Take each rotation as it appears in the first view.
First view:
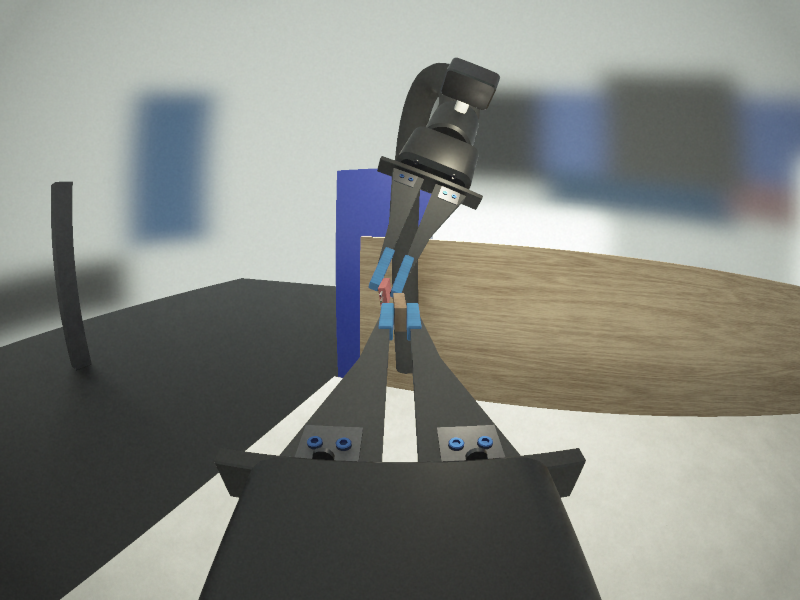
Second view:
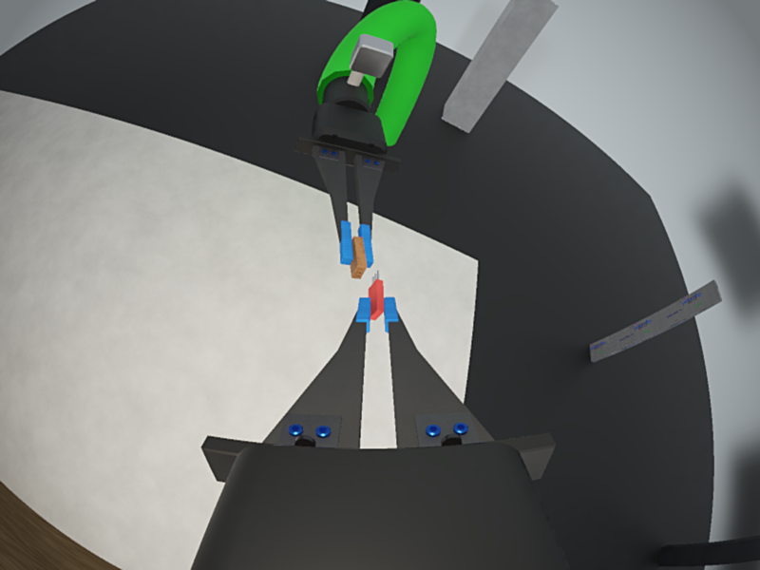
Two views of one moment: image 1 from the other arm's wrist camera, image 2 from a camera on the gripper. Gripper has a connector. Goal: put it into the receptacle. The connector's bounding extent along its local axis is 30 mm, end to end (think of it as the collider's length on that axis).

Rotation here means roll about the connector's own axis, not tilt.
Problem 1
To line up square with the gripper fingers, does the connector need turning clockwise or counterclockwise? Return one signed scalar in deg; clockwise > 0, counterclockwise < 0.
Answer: +26.9
